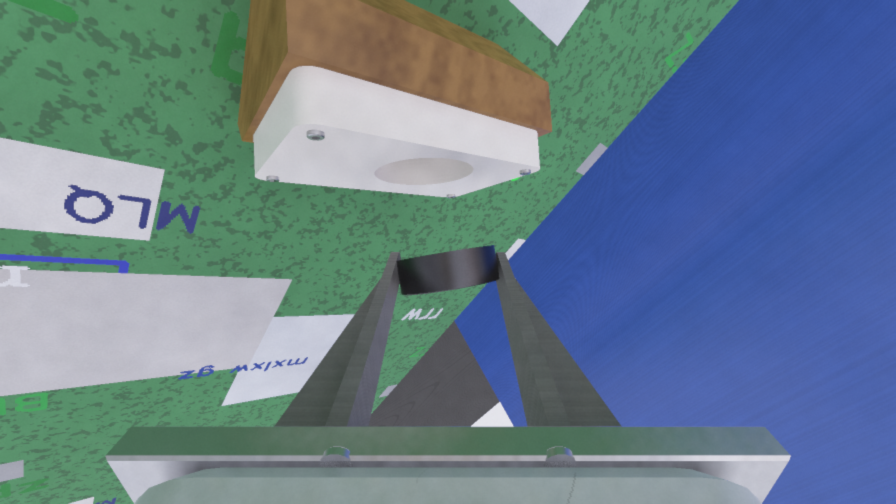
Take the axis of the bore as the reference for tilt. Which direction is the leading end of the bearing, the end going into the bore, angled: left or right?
left
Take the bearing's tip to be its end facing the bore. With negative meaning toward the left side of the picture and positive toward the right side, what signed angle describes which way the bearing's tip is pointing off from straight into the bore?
-6°
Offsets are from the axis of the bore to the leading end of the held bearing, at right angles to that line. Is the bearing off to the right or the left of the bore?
It's off to the right.
